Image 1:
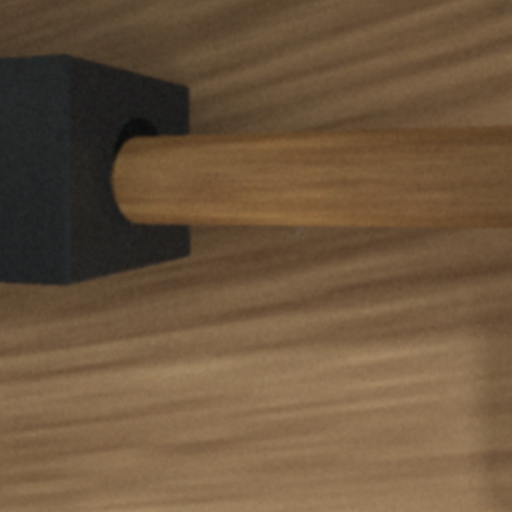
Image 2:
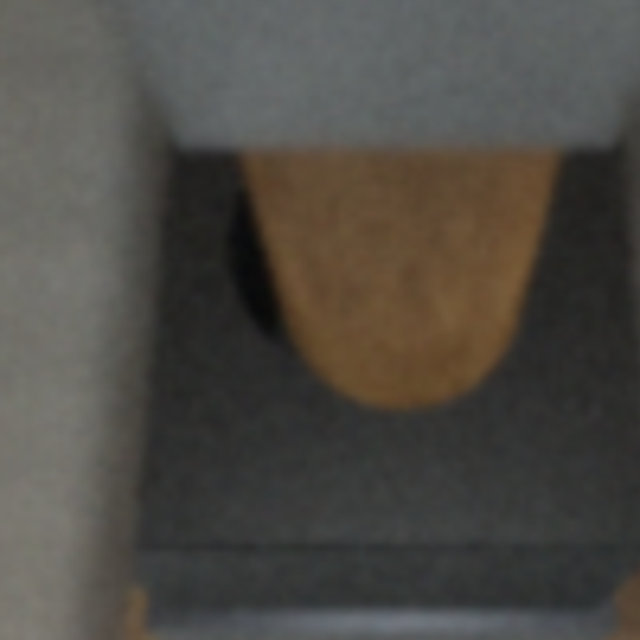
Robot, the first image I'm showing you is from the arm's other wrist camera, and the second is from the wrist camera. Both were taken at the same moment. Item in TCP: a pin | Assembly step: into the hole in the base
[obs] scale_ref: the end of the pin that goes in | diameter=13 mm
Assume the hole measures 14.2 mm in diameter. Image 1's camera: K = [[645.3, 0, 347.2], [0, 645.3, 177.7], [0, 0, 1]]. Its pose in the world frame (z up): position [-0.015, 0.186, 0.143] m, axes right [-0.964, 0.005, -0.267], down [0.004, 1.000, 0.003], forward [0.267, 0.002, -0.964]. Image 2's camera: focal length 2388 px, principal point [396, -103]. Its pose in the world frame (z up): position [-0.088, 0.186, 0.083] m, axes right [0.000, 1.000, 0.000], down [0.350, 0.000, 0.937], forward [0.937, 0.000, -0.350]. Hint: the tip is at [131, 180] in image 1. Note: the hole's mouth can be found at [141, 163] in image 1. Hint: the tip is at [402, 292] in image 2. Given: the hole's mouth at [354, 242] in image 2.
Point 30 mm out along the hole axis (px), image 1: [325, 160]
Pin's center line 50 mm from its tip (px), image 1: [467, 177]
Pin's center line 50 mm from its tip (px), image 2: [398, 30]
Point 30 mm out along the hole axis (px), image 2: [343, 95]
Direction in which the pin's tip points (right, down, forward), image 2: [0.00, 0.34, 0.94]
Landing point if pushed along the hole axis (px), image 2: [402, 293]
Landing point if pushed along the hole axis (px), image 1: [130, 180]

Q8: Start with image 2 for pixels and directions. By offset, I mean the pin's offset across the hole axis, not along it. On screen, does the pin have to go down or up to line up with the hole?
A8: Up

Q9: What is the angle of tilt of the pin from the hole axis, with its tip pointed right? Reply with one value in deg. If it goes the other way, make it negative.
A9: 0

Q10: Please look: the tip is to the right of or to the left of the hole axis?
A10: Right

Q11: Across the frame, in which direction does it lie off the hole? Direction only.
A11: right

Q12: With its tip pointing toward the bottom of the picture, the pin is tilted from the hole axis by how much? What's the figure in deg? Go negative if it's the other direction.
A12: -1

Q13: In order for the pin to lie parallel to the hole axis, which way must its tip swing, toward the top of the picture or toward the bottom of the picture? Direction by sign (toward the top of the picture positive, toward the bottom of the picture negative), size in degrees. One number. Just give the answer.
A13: -1

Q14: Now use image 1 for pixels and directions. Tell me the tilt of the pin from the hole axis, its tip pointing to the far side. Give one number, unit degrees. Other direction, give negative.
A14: 1
